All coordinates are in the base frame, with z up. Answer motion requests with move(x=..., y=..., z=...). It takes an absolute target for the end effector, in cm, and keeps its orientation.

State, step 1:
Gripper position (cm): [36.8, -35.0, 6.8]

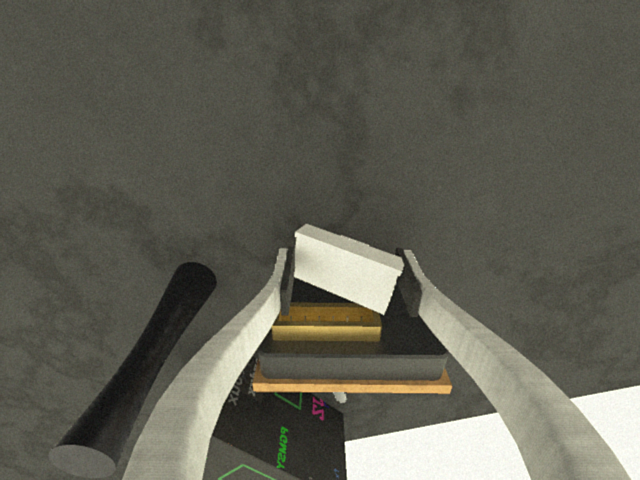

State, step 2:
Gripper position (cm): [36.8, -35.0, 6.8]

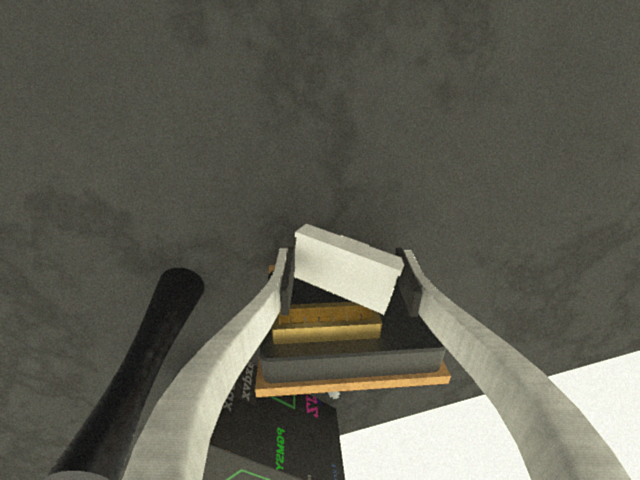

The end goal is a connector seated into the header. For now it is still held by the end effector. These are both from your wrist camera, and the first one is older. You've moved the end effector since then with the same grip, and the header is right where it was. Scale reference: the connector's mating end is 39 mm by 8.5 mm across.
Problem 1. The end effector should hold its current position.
move(x=36.8, y=-35.0, z=6.8)
